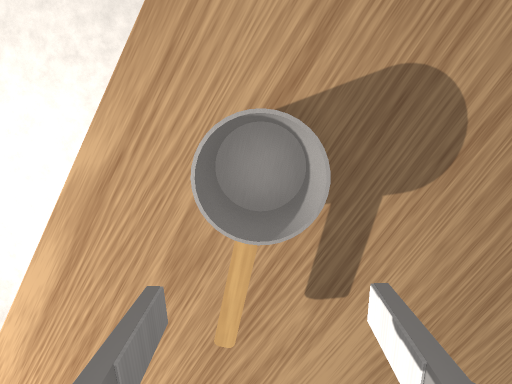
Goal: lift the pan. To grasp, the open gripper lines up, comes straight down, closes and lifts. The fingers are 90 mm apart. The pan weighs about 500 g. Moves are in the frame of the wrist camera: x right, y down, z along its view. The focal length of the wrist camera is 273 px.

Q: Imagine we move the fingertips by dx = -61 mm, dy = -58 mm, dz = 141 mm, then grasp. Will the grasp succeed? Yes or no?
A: Yes
